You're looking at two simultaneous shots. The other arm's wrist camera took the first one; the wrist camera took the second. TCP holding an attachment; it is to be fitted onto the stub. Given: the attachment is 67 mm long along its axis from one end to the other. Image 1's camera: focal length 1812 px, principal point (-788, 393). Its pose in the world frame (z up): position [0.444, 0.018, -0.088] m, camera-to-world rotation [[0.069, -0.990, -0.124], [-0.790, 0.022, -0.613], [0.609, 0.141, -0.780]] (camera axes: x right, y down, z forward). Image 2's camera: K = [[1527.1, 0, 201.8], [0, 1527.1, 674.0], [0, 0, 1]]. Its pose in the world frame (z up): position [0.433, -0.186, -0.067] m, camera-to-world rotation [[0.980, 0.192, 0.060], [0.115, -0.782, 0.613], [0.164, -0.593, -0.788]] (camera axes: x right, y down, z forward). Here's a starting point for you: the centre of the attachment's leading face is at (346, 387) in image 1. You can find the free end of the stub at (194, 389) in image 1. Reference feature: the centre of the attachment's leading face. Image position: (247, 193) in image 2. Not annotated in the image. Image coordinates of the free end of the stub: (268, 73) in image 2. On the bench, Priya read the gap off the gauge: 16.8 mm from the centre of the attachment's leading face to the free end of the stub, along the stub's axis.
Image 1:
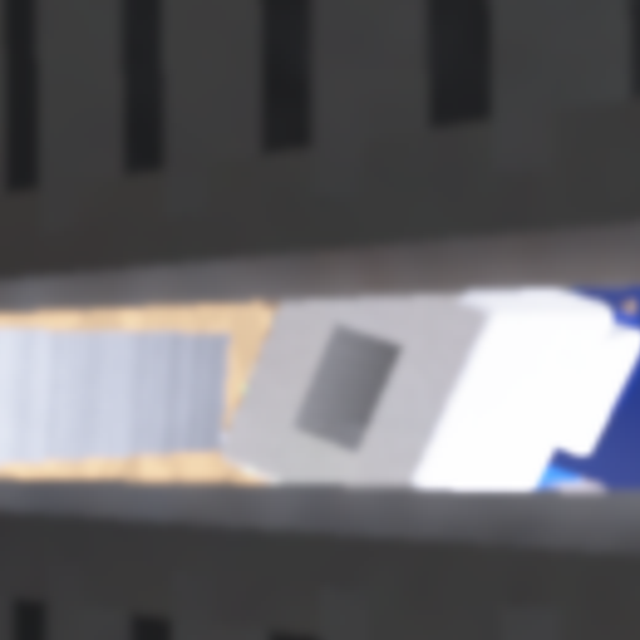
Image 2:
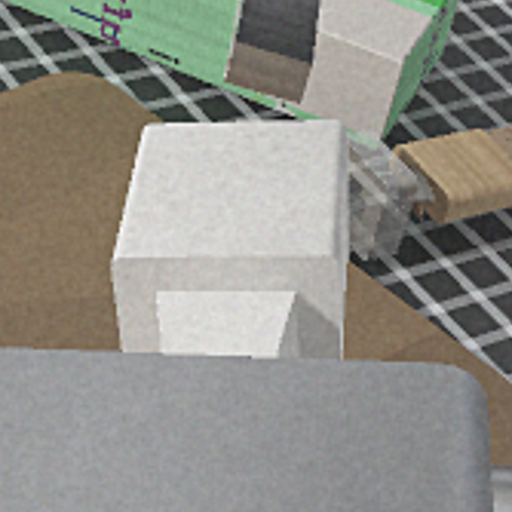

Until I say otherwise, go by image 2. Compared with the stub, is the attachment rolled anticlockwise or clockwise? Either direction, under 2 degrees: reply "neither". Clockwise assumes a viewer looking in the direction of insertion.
anticlockwise

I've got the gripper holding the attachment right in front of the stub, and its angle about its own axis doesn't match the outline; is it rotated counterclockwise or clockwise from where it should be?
It's rotated 18° counterclockwise from where it should be.

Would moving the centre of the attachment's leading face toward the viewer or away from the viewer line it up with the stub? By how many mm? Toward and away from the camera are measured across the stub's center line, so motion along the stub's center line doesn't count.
toward, 0.2 mm

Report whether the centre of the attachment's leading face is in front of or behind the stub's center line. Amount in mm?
behind, 0.2 mm
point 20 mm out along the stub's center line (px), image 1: (376, 386)
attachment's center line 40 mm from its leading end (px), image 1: (624, 374)
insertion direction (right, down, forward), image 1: [-0.83, 0.01, -0.56]
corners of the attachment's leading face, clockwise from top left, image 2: (141, 121), (347, 117), (347, 261), (157, 263)
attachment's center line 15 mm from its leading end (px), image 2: (230, 324)
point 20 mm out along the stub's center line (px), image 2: (245, 217)
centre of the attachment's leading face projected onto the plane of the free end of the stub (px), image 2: (266, 75)
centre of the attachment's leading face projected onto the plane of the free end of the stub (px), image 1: (190, 391)
